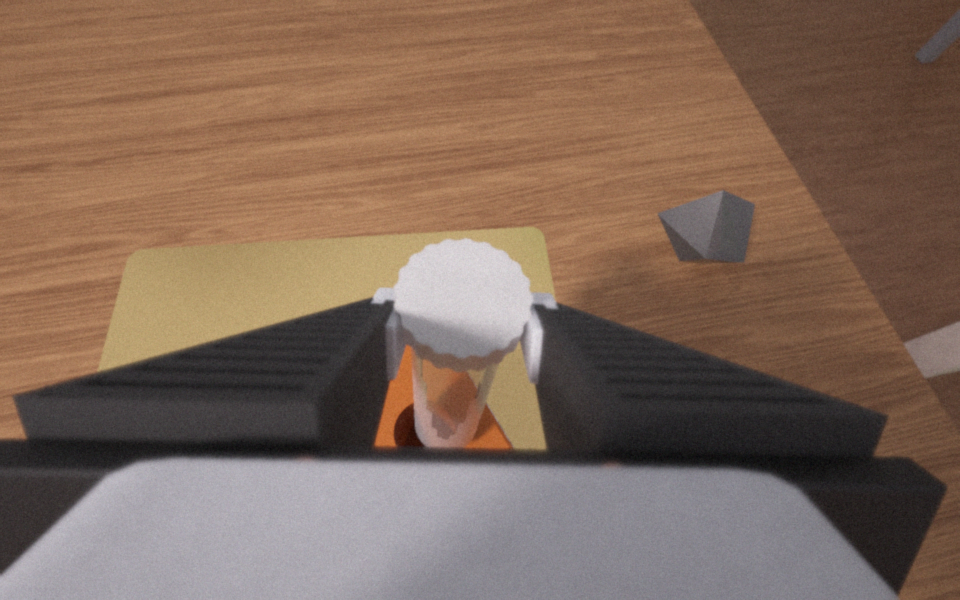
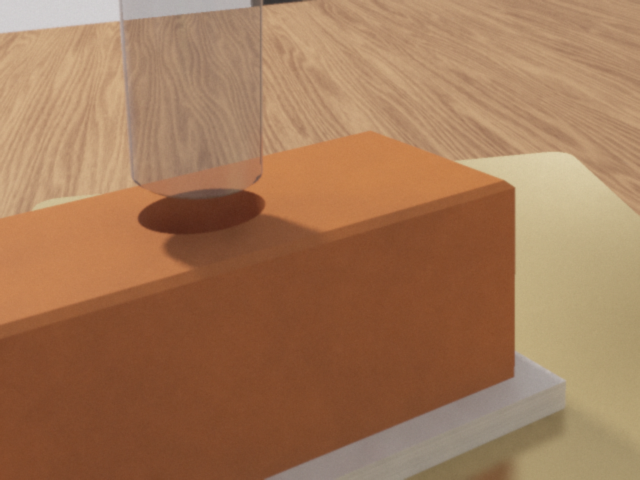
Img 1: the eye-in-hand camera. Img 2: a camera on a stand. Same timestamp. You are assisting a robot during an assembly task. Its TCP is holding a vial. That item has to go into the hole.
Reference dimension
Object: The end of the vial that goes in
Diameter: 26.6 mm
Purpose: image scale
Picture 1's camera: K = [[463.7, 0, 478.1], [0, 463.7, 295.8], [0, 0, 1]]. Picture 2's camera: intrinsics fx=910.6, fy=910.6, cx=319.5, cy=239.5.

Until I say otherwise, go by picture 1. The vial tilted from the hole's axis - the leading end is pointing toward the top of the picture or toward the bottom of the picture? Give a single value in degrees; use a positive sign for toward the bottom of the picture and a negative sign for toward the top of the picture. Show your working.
Leading end at [446, 422]
50 mm back along its center line: [452, 379]
If it were straight, that would be at [442, 394]
The difference has a component of 15.5 px toward the top of the picture
At about 2.95 px/mm, that's 15.5 / 2.95 = 5.3 mm
Its top leans asin(5.3 / 50) = 6° that way, so its leading end points toward the bottom of the picture
Final answer: 6
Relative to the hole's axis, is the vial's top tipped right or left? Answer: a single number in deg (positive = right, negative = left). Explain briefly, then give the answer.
Leading end at [446, 422]
50 mm back along its center line: [452, 379]
If it were straight, that would be at [442, 394]
The difference has a component of 9.4 px right
At about 2.99 px/mm, that's 9.4 / 2.99 = 3.1 mm
Its top leans asin(3.1 / 50) = 4° that way, so its leading end points left
Final answer: 4
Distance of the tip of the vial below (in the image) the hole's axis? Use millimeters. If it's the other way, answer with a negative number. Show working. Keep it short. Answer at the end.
Leading end at [446, 422], hole at [424, 431]
Gap along the axis ≈ 11.0 mm
Pushed straight in, it lands at [446, 426]
Its miss has a component of 4.5 px toward the top of the picture
Scale that way ≈ 2.28 px/mm
Offset = 4.5 / 2.28 = 2.0 mm
Final answer: -2.0
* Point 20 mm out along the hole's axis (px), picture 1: [421, 422]
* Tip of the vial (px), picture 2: [197, 175]
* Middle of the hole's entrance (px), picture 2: [201, 209]
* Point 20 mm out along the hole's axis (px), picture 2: [189, 120]
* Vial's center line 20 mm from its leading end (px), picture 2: [194, 79]
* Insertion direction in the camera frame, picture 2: [0.08, 0.92, 0.38]
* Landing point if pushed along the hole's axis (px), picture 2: [204, 225]
